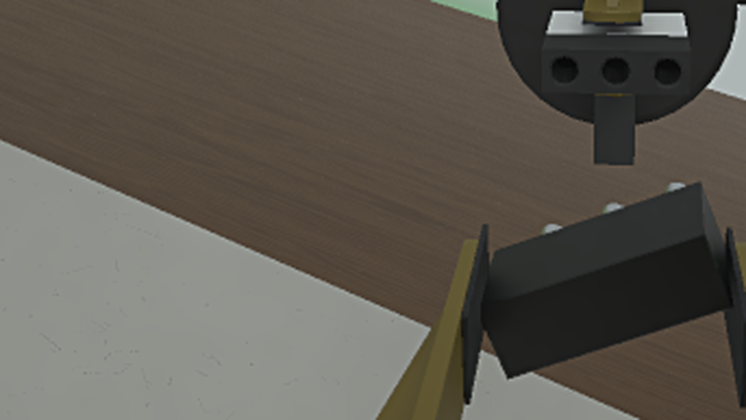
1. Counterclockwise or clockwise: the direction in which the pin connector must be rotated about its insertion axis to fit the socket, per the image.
clockwise

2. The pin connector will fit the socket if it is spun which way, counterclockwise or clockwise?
clockwise

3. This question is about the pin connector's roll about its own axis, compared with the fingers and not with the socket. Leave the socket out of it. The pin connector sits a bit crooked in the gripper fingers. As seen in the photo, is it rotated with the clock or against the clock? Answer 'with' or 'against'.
against

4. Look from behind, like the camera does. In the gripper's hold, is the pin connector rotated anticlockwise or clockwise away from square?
It's rotated anticlockwise by 22 degrees.

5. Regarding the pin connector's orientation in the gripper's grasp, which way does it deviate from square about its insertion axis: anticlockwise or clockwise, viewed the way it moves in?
Anticlockwise

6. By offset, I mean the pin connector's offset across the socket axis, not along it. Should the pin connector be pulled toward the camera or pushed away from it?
pulled

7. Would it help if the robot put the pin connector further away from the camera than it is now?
No

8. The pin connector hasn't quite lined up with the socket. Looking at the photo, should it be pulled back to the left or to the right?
It should be pulled back to the left.

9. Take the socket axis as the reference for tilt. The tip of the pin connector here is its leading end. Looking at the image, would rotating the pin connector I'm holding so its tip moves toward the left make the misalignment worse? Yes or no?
No
